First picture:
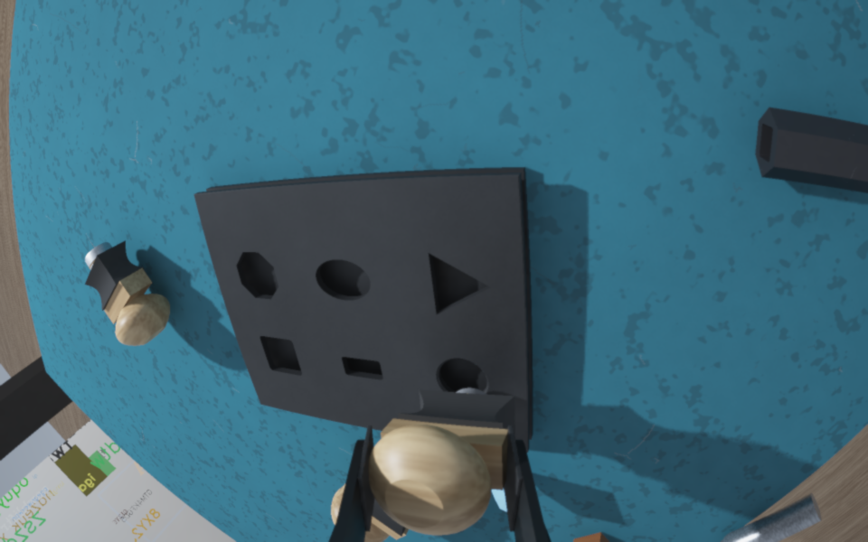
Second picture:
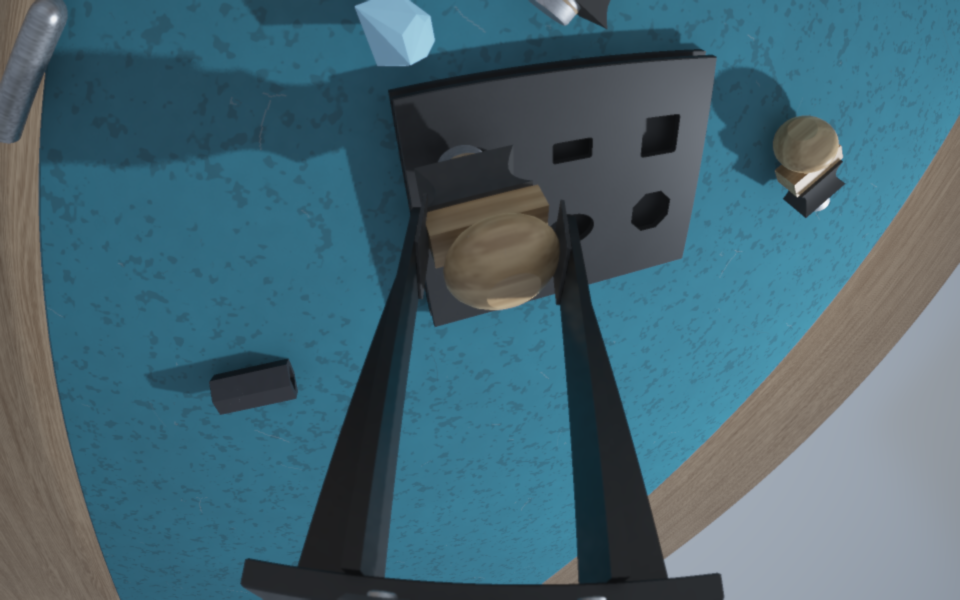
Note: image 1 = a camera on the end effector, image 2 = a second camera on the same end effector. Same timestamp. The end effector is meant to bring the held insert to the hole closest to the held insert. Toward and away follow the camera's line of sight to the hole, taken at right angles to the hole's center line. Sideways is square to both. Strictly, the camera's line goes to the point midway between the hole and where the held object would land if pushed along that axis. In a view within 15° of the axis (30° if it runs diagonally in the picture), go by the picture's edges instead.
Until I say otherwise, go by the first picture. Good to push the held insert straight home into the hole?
Not yet. Tilt the held insert's rear end 5 deg to the right and 13 deg away from the viewer, pivoting on its tip. Move the held insert 8 mm to the left and 5 mm toward the viewer. Then slide it straight in.
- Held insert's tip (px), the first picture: (472, 408)
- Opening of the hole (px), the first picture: (461, 380)
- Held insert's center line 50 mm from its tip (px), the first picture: (425, 486)
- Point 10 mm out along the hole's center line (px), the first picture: (454, 397)
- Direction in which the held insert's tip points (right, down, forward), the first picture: [0.33, -0.19, 0.93]
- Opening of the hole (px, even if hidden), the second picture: (471, 171)
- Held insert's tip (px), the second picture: (460, 163)
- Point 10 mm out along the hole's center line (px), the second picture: (479, 183)
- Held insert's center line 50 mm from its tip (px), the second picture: (504, 268)
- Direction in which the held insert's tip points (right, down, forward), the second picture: [-0.30, -0.79, 0.53]
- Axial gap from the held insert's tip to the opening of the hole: 6 mm
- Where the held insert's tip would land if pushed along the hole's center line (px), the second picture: (455, 156)
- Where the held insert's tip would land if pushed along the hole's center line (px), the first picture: (477, 398)
